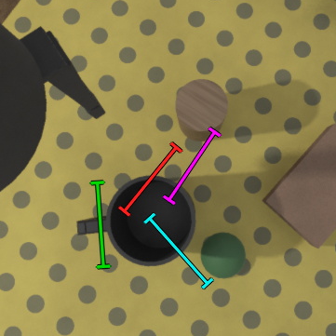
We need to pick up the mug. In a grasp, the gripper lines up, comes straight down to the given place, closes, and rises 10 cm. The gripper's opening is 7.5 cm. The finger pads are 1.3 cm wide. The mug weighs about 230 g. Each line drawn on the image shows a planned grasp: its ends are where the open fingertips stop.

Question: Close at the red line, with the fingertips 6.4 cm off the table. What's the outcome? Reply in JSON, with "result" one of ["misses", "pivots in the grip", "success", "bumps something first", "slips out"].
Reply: {"result": "bumps something first"}
